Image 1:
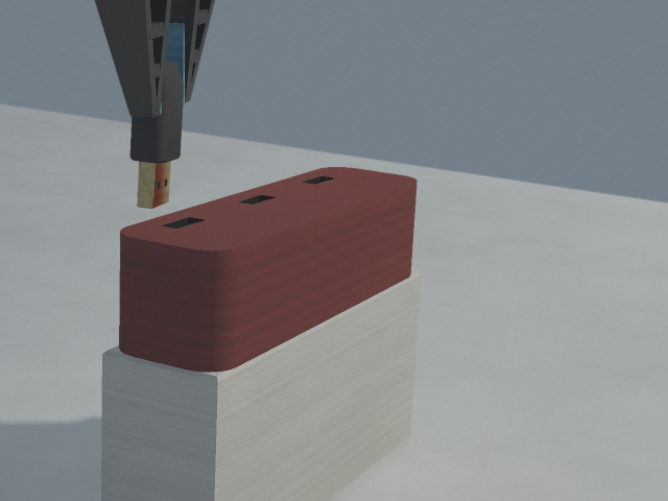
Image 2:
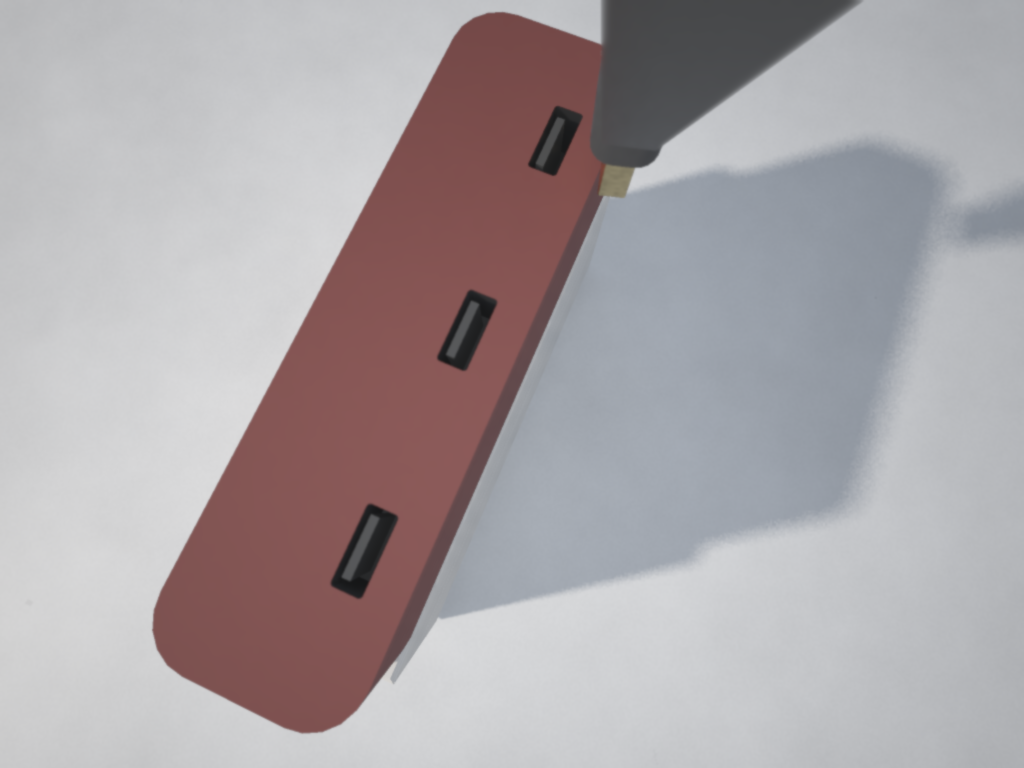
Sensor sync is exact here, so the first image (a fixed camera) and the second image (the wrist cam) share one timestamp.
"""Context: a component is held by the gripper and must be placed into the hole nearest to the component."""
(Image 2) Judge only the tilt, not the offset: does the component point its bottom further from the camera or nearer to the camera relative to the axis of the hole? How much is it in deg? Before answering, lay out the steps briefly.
Bottom at x=615, y=162
10 mm back along its center line: x=625, y=124
If it were straight, that would be at x=627, y=120
The difference has a component of 3.5 px nearer to the camera
At about 6.17 px/mm, that's 3.5 / 6.17 = 0.6 mm
Its top leans asin(0.6 / 10) = 3° that way, so its bottom points further from the camera
Answer: Further, 3°
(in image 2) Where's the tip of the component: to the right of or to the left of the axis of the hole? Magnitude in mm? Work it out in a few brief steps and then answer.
Bottom at x=615, y=162, hole at x=555, y=140
Gap along the axis ≈ 2.8 mm
Pushed straight in, it lands at x=612, y=172
Its miss has a component of 61.8 px to the right
Scale that way ≈ 6.0 px/mm
Offset = 61.8 / 6.0 = 10.3 mm
Answer: Right, 10.3 mm
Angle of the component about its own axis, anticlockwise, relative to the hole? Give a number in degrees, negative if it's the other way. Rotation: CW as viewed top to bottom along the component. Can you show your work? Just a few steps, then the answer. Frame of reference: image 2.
Across its bottom, its midline runs from x=601, y=161 to x=629, y=164
Matched to the hole, that would run from x=602, y=157 to x=628, y=167
So it's rolled about 15° anticlockwise
Answer: 15
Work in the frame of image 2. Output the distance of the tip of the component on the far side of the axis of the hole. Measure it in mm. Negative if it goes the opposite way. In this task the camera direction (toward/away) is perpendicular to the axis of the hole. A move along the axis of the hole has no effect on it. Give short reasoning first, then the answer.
Image 2: bottom at x=615, y=162, hole at x=555, y=140
Image 1: bottom at x=153, y=204, hole at x=183, y=222
Let g be the gap along the axis, d the offset away from image 2's camera, and s the offset to the right in image 2
s ≈ 10.3 mm
In image 2 it looks -2.5 mm out along the axis: 0.58 g + 0.81 d - 0.07 s = -2.5
In image 1 it looks 4.5 mm out along the axis: 0.97 g - 0.22 d + 0.09 s = 4.5
Solving: g = 2.7 mm, d = -4.2 mm
Answer: -4.2
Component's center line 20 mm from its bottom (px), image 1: x=156, y=127
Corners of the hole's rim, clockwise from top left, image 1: x=160, y=225, x=189, y=217, x=206, y=220, x=178, y=229
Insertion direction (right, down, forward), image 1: [-0.05, 0.97, 0.25]
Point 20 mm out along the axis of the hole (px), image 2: x=565, y=44
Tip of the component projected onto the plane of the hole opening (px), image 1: x=152, y=215
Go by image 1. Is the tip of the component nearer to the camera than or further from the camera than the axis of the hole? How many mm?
Further, 7.8 mm
